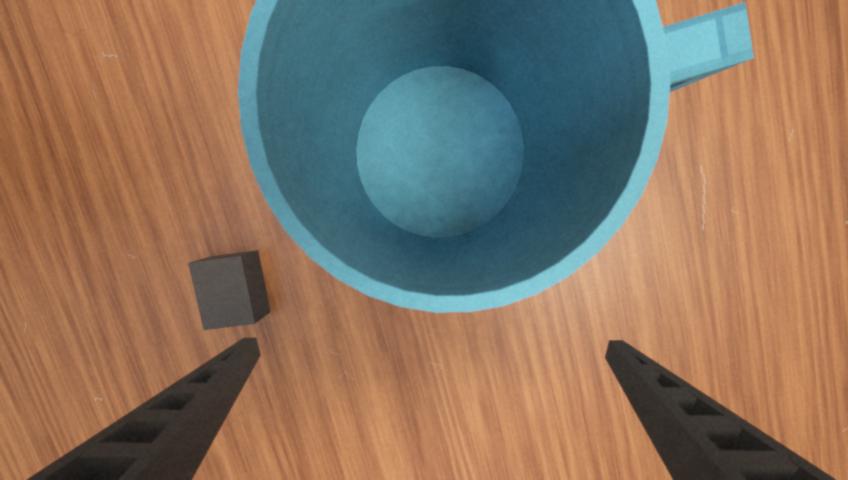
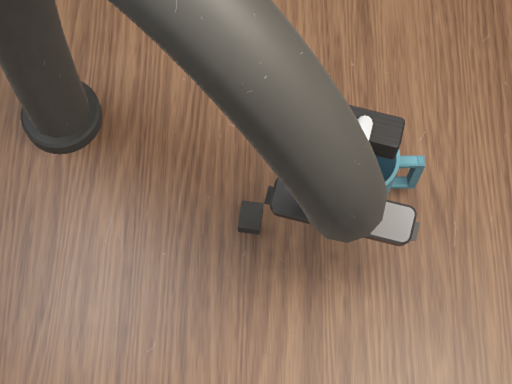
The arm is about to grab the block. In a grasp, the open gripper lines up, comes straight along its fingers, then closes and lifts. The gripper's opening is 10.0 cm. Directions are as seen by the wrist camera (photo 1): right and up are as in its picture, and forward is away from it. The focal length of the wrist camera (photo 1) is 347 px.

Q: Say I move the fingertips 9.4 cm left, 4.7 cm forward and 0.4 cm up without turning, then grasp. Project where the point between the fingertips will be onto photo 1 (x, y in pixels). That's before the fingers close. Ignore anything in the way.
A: (206, 303)

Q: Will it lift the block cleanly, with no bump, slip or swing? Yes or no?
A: No

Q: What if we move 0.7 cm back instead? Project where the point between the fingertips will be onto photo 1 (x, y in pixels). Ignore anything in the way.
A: (429, 355)

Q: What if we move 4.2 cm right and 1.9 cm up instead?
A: (577, 281)

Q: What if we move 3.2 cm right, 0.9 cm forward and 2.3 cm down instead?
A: (532, 410)

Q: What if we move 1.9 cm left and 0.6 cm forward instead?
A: (369, 342)
